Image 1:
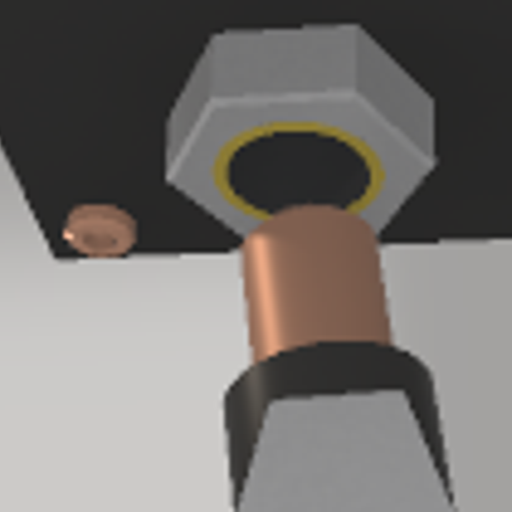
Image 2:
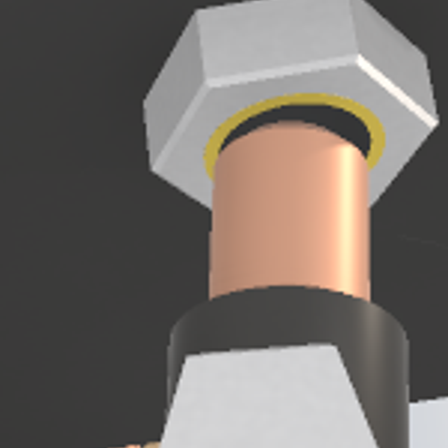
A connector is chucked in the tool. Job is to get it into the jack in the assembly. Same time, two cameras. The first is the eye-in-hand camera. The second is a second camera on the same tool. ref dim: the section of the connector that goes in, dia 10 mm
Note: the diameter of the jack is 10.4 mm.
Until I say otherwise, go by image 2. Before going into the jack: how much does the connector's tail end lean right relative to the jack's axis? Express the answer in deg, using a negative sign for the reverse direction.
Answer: -8

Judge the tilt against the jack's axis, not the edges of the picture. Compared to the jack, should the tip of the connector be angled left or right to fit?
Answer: Left.

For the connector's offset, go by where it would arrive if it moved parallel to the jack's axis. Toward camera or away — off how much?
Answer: 3.4 mm toward the camera.

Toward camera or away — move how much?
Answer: 3.4 mm away from the camera.

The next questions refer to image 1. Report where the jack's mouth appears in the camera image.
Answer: (298, 175)

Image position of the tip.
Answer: (306, 233)

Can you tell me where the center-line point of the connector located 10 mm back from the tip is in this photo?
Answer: (322, 349)

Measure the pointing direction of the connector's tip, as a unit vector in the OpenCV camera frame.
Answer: [-0.11, -0.88, 0.46]

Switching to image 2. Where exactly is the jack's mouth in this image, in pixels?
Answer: (294, 151)

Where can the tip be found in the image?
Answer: (291, 153)

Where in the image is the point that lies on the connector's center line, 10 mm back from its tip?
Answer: (289, 288)

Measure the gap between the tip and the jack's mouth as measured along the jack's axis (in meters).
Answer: 0.0026 m

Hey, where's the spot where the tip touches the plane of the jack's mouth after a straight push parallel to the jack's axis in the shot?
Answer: (286, 120)

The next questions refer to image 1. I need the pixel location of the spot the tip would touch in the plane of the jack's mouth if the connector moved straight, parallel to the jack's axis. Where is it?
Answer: (307, 204)

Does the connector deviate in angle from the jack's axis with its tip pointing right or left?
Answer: Left

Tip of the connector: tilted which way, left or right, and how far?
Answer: 8° to the left
